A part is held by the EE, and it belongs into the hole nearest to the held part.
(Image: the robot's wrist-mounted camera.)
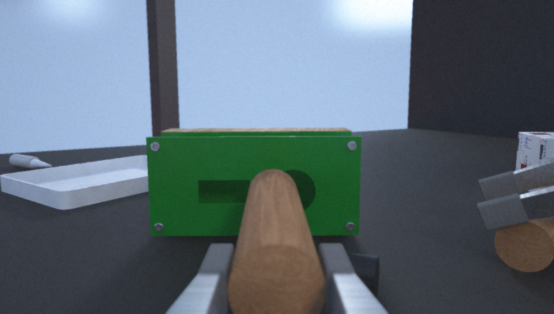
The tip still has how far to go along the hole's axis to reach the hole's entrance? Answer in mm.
Unclear from nearly end-on: about 11 to 35 mm. A side view would settle it.

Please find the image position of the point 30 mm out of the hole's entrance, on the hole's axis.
(295, 205)

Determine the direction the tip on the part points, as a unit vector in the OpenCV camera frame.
[-0.01, -0.14, 0.99]

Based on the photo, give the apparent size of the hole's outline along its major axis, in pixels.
45

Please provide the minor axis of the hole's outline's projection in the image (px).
44

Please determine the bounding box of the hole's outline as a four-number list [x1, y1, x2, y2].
[270, 169, 315, 213]

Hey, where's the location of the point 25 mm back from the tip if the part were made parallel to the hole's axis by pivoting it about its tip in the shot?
(272, 205)

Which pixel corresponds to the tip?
(272, 193)

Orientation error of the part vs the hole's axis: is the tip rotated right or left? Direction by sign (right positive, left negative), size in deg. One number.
-1

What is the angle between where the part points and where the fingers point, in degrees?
1

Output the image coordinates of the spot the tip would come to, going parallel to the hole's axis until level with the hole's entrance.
(273, 185)

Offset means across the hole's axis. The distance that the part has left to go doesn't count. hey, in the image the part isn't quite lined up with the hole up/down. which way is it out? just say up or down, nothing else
up

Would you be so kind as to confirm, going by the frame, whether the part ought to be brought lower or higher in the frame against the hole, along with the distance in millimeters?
Lower, 3.9 mm

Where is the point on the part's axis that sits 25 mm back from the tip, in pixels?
(273, 205)
